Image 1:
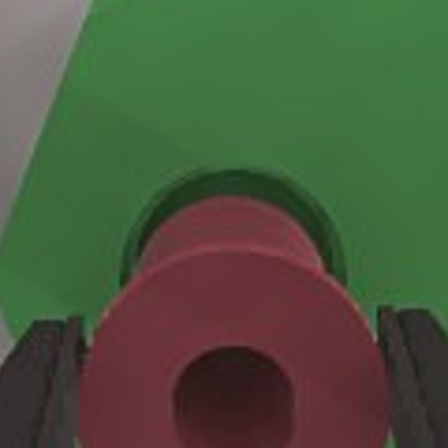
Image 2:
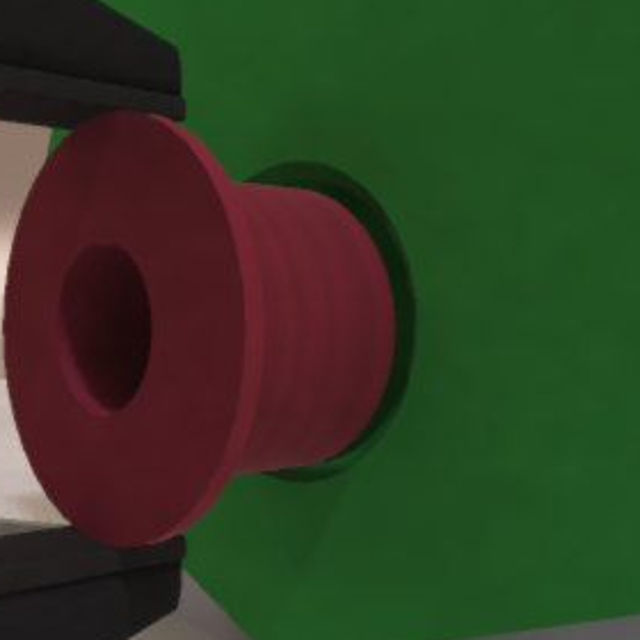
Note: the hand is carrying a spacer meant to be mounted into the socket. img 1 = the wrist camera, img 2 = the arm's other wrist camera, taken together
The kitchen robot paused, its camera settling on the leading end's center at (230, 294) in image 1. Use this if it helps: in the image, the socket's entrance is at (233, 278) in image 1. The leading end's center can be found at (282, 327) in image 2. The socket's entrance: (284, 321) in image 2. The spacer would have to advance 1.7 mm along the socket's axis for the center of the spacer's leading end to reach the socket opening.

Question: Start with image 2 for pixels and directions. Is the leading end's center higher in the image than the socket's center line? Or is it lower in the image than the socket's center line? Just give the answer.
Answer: lower
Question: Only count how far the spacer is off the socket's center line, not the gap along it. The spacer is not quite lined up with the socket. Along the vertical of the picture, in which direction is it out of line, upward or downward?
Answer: Downward
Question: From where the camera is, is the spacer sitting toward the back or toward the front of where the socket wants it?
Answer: front
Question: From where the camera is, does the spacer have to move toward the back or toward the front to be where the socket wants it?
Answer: back
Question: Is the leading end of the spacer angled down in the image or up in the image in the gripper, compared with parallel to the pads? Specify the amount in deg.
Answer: 0°
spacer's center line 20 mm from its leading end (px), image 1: (232, 386)
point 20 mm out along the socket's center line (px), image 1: (236, 365)
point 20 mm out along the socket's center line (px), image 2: (142, 322)
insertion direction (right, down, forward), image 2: [0.83, 0.00, 0.56]
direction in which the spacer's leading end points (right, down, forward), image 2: [0.83, 0.00, 0.56]
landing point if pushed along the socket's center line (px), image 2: (294, 327)
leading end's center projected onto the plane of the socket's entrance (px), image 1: (229, 287)
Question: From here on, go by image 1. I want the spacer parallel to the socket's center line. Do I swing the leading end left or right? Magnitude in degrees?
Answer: 0°
